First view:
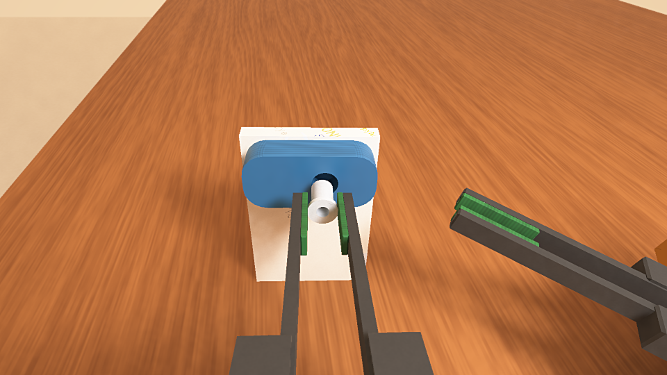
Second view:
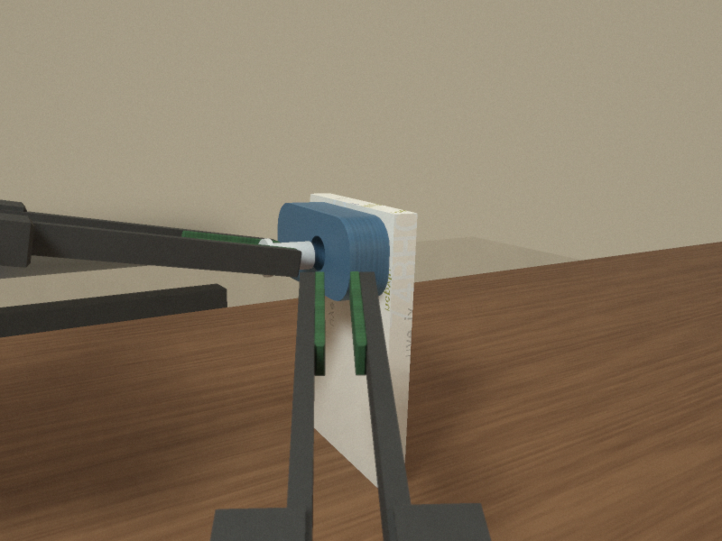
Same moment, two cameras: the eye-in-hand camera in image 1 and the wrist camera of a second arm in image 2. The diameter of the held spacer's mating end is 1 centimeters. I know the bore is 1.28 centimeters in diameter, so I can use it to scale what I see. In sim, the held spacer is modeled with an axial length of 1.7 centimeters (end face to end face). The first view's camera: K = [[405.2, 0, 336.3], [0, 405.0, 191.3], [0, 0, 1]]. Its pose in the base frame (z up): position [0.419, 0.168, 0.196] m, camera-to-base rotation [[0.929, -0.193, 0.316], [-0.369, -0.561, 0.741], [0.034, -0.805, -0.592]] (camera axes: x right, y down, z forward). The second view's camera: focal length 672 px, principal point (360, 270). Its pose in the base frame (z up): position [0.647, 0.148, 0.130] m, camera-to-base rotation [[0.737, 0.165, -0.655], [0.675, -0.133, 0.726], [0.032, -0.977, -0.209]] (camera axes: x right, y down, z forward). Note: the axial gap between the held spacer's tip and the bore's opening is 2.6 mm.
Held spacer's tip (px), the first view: (322, 188)
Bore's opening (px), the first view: (324, 184)
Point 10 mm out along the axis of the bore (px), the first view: (325, 196)
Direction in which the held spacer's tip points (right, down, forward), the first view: [-0.05, -0.59, 0.80]
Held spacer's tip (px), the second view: (309, 255)
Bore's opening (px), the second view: (317, 253)
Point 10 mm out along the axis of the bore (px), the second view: (291, 254)
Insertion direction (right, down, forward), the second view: [0.88, -0.07, 0.48]
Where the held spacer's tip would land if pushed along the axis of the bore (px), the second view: (315, 254)
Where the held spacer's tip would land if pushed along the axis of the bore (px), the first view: (321, 185)

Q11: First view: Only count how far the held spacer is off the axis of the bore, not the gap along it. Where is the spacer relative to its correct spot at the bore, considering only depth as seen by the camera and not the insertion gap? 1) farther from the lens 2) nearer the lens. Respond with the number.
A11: 1

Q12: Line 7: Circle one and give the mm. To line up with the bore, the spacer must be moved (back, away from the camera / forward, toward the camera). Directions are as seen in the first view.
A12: Forward, toward the camera, 0.7 mm

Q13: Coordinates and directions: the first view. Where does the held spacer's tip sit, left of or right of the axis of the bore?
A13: Left

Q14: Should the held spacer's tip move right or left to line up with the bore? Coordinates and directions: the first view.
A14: Right

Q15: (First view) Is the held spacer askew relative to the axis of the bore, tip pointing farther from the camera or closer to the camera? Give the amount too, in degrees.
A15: 0 degrees

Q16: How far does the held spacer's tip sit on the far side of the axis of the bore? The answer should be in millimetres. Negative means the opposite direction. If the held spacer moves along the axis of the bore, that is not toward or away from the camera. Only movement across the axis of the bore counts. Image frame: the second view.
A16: 1.5

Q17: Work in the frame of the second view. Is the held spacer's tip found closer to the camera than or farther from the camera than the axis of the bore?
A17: Farther
